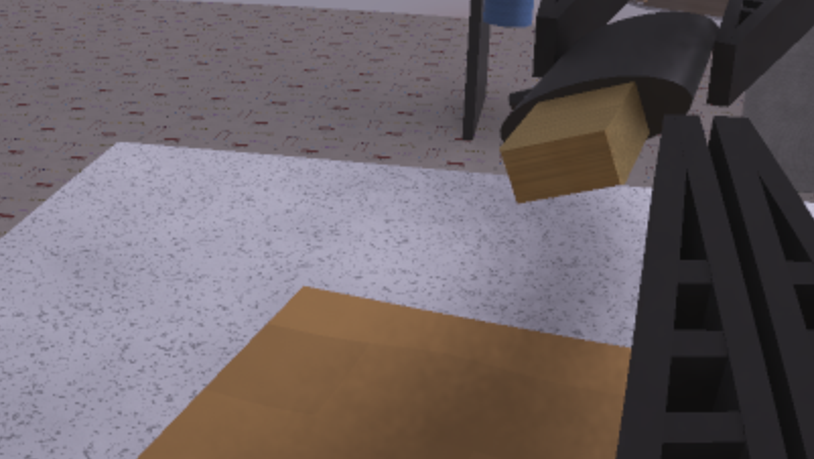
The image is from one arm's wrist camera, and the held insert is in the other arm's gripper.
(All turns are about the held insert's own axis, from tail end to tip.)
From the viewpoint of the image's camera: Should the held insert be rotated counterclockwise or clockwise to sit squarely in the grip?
Clockwise

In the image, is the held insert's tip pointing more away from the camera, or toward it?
Toward

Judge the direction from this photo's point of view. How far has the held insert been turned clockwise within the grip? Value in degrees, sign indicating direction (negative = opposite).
-21
